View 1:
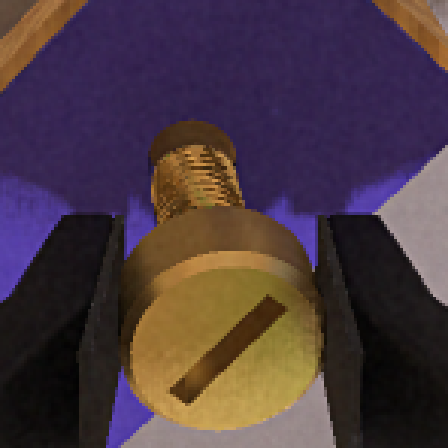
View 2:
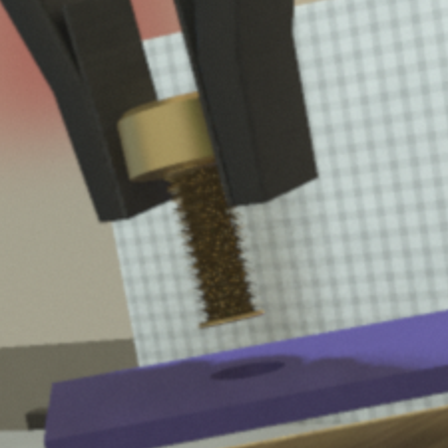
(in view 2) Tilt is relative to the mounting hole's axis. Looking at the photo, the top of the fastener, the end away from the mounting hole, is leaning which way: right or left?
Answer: left

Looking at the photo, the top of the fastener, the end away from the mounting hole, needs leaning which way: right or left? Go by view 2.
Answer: right

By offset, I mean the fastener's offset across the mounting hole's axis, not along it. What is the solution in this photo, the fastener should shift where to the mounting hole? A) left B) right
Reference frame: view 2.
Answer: B

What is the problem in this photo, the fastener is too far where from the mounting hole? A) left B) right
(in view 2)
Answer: A

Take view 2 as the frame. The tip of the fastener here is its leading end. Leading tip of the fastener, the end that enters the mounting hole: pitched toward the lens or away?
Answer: Toward the lens

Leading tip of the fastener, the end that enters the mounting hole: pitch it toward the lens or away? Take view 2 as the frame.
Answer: Away
